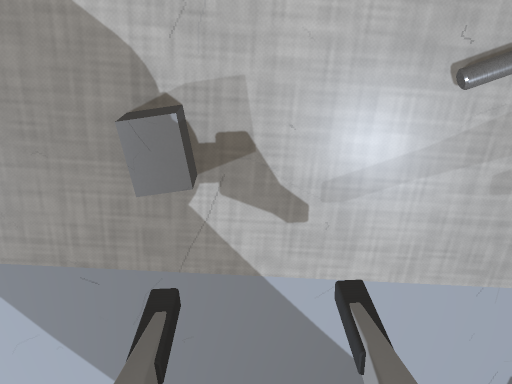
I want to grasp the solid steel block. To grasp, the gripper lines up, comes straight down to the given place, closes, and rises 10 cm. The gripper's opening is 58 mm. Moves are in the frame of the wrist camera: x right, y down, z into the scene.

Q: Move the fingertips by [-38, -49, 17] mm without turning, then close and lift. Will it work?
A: Yes.
